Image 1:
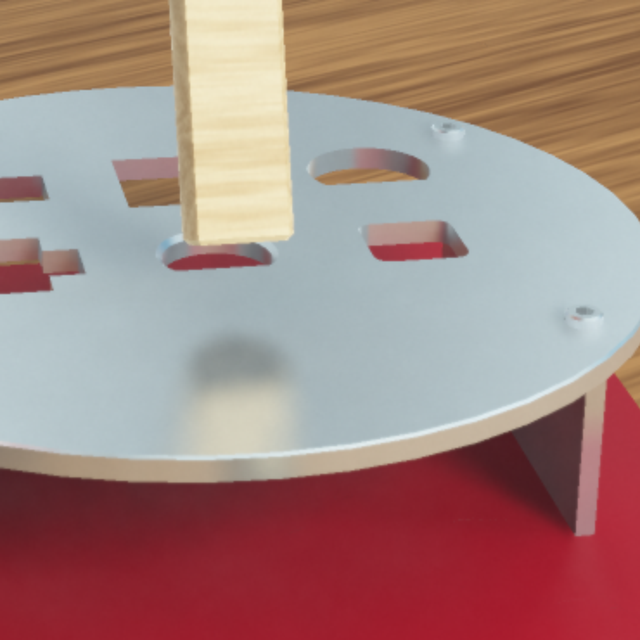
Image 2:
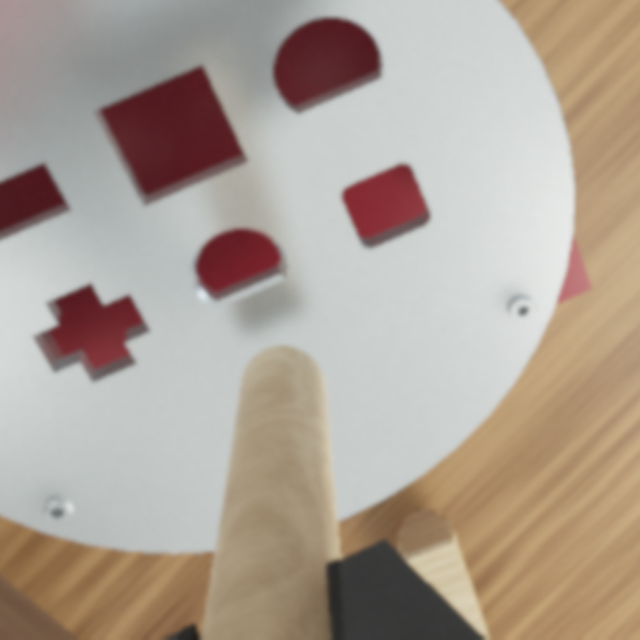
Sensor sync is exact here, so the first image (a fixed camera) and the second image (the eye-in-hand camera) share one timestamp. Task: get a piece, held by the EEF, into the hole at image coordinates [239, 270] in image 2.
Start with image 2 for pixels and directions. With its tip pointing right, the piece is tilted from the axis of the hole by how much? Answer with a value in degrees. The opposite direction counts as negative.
5
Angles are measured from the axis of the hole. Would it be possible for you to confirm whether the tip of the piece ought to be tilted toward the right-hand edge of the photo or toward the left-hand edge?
It ought to be tilted toward the left-hand edge.
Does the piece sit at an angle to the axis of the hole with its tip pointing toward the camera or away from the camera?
Away
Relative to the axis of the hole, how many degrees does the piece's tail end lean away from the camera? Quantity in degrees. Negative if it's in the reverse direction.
-19
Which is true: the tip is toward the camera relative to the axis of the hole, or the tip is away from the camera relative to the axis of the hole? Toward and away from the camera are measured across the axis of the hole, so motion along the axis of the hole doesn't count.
Away
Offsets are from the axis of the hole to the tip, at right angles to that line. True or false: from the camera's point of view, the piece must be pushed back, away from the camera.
False
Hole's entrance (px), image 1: (216, 252)
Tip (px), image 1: (238, 241)
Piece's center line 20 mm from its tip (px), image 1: (230, 100)
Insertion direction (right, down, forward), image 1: [-0.03, 0.89, 0.45]
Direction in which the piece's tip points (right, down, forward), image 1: [0.05, 0.99, 0.13]
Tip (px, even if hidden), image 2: (283, 387)
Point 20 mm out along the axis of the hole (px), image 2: (247, 342)
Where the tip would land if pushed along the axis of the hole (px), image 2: (277, 349)
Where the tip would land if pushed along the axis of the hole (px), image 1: (238, 306)
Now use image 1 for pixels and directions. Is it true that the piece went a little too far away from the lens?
No
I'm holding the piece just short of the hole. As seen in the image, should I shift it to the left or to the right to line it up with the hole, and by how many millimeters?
To the left, 3 mm
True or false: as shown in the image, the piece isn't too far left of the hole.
True
